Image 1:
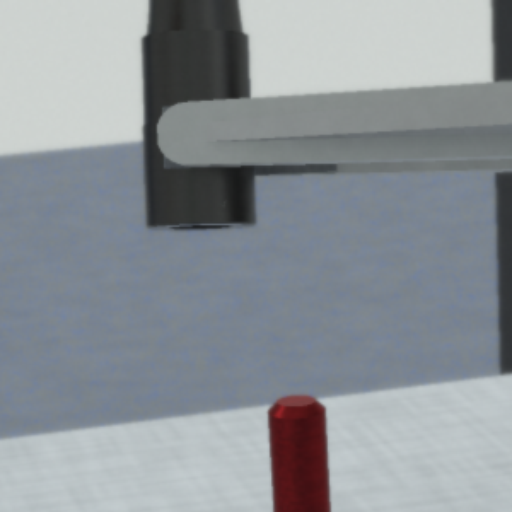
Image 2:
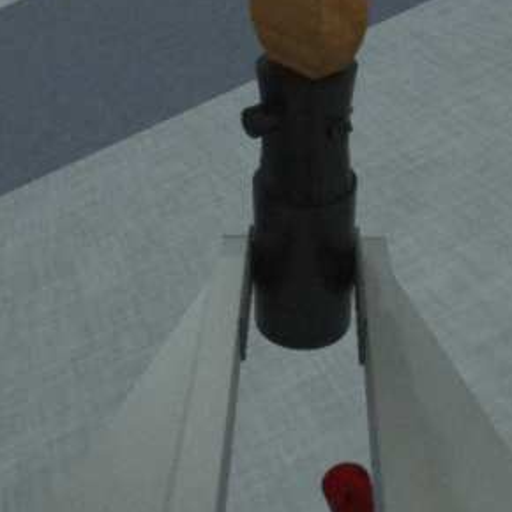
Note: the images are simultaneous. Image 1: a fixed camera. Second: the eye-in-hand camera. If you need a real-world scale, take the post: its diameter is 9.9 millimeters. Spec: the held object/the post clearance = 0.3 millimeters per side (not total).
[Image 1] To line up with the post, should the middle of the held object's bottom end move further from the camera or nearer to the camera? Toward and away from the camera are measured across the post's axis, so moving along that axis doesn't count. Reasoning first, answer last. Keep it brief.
Image 1: leading end at (201, 227), post at (296, 400)
Image 2: leading end at (302, 318), post at (343, 477)
Let g be the gap along the axis, d the offset away from image 1's camera, and s the offset to the right in image 1
s ≈ -14.1 mm
In image 1 it looks 29.5 mm out along the axis: 0.96 g + 0.29 d + 0.01 s = 29.5
In image 2 it looks 3.9 mm across the axis (right is positive): 0.99 d - 0.11 s = 3.9
Solving: g = 30.2 mm, d = 2.4 mm
Answer: nearer
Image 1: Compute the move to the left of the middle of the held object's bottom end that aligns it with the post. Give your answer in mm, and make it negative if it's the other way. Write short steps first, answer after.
Leading end at (201, 227), post at (296, 400)
Gap along the axis ≈ 30.2 mm
Pushed straight on, it lands at (212, 401)
Its miss has a component of 83.2 px to the left
Scale that way ≈ 5.9 px/mm
Offset = 83.2 / 5.9 = 14.1 mm
Answer: -14.1
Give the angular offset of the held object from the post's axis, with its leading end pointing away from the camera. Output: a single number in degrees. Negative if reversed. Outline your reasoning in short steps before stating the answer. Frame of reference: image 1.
If it were straight, the held object would be seen about 77° from end-on
It's seen about 93° from end-on
Its tail end leans 93 - 77 = 16° further from the camera, so its leading end points nearer to the camera
Answer: -16
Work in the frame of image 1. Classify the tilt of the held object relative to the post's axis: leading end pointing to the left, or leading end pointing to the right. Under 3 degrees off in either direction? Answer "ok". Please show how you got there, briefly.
Leading end at (201, 227)
30 mm back along its center line: (195, 44)
If it were straight, that would be at (188, 45)
The difference has a component of 5.6 px to the right
At about 6.13 px/mm, that's 5.6 / 6.13 = 0.9 mm
Its tail end leans asin(0.9 / 30) = 2° that way, so its leading end points to the left
Answer: ok
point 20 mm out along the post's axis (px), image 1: (289, 285)
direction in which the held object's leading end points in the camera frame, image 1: [0.03, 1.00, 0.06]
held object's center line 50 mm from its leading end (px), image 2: (305, 76)
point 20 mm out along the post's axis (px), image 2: (316, 410)
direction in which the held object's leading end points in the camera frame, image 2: [0.05, 0.82, 0.56]
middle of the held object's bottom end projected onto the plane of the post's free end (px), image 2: (341, 421)
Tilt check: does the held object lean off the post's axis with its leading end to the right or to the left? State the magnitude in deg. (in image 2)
left, 16 degrees
